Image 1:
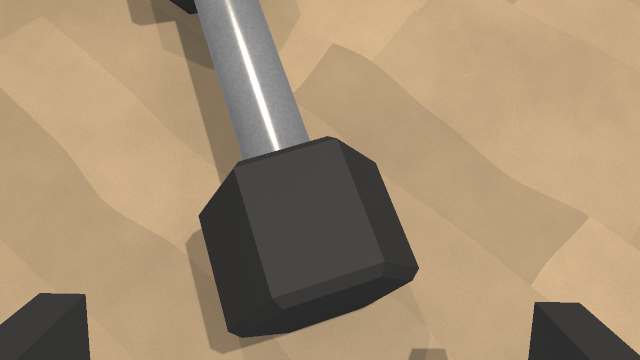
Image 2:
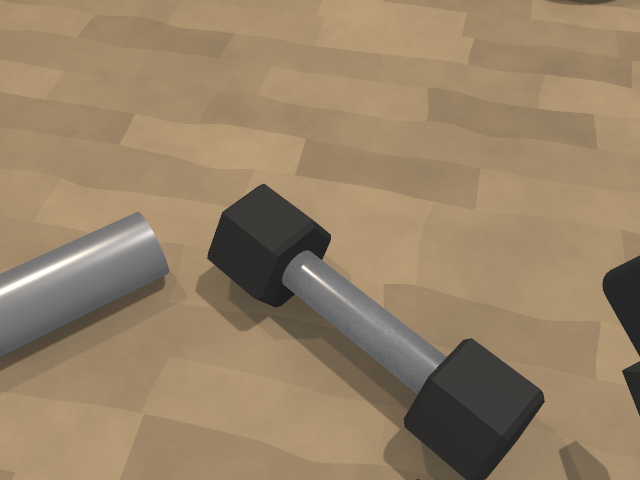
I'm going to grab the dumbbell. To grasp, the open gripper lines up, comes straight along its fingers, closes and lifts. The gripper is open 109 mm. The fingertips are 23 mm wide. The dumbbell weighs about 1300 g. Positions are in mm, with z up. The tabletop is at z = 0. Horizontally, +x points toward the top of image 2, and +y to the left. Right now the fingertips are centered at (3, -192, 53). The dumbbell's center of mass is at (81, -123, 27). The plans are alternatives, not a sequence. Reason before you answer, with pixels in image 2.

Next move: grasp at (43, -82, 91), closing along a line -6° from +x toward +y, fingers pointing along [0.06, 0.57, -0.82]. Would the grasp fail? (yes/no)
Open fingertips: (258, 440) and (297, 219)
Their height above the table: 91 mm
Way in: clear.
Between the pads: nothing. They close 67 mm to the side of it.
Answer: yes

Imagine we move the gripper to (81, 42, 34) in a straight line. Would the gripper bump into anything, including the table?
Path of the gripper's tip: (533, 446) to (48, 312)
Height above the table: 53 mm to 34 mm
After 43 mm, a finger hits the dumbbell at (541, 390).
Answer: Yes.

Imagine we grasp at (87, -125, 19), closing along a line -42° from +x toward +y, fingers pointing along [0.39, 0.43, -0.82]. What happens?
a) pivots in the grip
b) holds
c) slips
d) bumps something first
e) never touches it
Open fingertips: (297, 388) and (425, 261)
Their height above the table: 19 mm
Way in: clear.
The fingers overlap it by 32 mm from their tips.
Width at the pads: 23 mm
Once gripped, the pads press on it head-on.
Weight: about 1300 g
Center of mass: (364, 321)
The pads can hold that.
Answer: b

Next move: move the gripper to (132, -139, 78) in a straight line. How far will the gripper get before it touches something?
Path of the gripper's tip: (533, 446) to (397, 185)
Height above the table: 53 mm to 78 mm
Nothing is in the way.
Answer: All the way

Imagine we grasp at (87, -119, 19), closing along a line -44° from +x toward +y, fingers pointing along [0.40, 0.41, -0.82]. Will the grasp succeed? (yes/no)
Open fingertips: (283, 386) and (417, 262)
Their height above the table: 19 mm
Way in: clear.
The fingers overlap it by 31 mm from their tips.
Width at the pads: 23 mm
Once gripped, the pads press on it head-on.
Weight: about 1300 g
Center of mass: (364, 321)
The pads can hold that.
Answer: yes

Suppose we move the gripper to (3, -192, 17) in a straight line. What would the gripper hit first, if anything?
Path of the gripper's tip: (533, 446) to (514, 475)
Height above the table: 53 mm to 17 mm
Nothing is in the way.
Answer: Nothing
